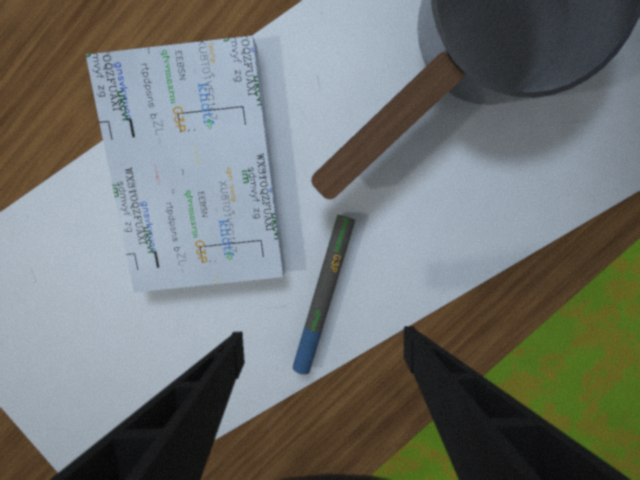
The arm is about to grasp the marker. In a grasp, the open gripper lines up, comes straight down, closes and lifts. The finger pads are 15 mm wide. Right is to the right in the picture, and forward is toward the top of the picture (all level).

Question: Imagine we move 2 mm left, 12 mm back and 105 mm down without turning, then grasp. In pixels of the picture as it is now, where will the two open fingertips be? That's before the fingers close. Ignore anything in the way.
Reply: (269, 299) and (368, 296)

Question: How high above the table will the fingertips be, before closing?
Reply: 15 mm

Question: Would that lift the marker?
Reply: No
